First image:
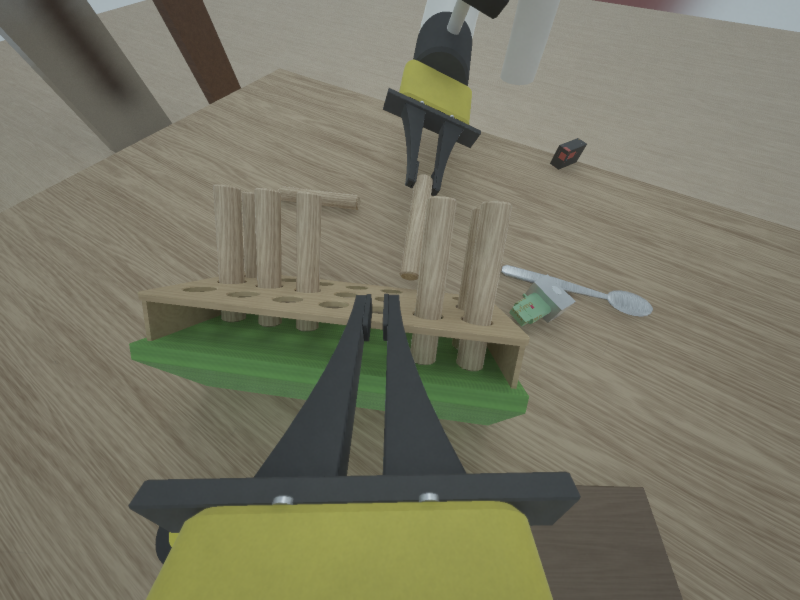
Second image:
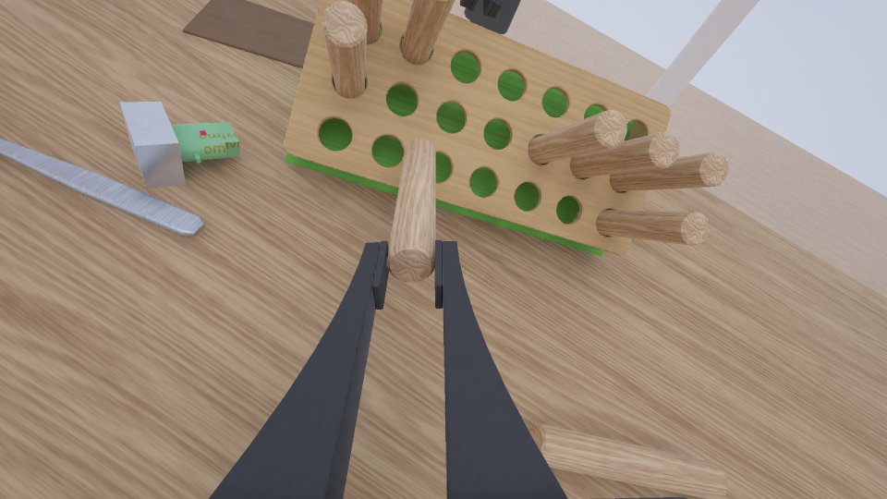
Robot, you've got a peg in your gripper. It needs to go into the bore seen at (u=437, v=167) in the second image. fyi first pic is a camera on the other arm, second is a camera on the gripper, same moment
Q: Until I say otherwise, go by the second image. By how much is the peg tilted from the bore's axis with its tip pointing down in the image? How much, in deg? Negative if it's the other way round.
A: -30

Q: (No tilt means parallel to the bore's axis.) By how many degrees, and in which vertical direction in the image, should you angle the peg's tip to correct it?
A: 30° down

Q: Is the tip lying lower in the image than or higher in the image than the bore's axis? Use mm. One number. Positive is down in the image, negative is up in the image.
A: -6.6

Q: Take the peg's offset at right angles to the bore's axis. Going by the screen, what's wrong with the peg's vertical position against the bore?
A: It's high

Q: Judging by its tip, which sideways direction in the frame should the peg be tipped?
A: Left

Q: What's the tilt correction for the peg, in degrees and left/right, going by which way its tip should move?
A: 10° left
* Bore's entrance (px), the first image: (391, 291)
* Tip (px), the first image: (409, 277)
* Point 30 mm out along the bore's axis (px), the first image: (394, 256)
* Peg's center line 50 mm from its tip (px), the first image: (416, 226)
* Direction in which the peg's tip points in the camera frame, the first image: [-0.15, 0.94, -0.31]
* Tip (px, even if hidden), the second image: (420, 152)
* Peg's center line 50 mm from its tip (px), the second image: (416, 194)
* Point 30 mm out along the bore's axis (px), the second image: (448, 161)
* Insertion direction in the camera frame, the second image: [-0.21, -0.11, 0.97]
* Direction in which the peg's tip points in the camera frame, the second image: [-0.01, -0.59, 0.81]
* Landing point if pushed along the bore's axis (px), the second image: (416, 155)
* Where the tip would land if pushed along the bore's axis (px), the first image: (407, 293)

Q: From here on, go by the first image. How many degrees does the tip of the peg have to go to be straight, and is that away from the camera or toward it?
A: 31°, away from the camera

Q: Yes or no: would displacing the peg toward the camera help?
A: No

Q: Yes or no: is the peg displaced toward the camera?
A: Yes
